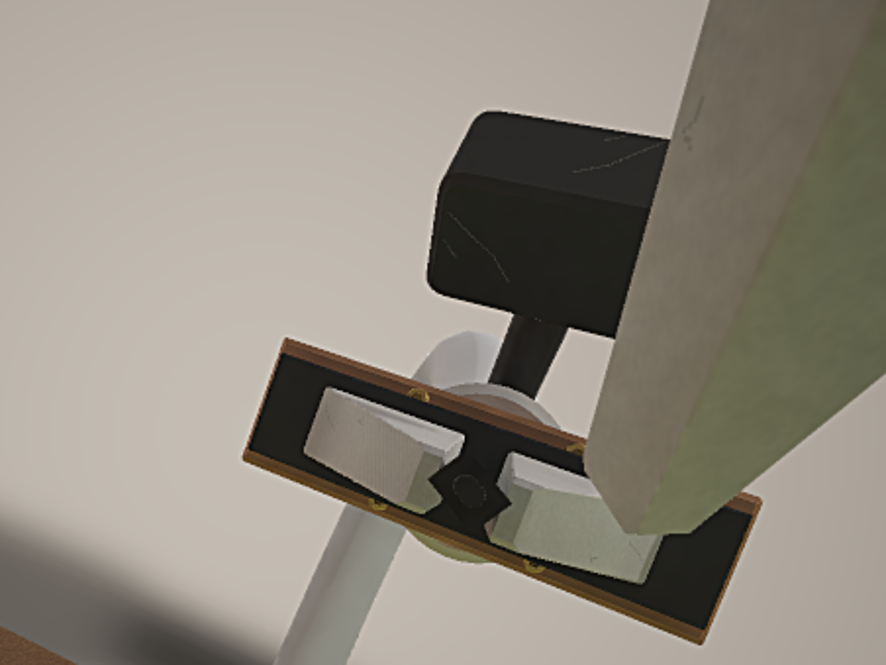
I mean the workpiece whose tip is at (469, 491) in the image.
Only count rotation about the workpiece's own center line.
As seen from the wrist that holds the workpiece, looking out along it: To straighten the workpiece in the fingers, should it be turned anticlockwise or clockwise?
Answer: clockwise

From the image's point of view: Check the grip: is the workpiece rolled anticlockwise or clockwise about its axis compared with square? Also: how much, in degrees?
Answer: clockwise, 31 degrees

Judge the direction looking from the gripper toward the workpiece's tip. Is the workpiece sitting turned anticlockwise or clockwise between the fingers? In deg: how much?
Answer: anticlockwise, 31 degrees
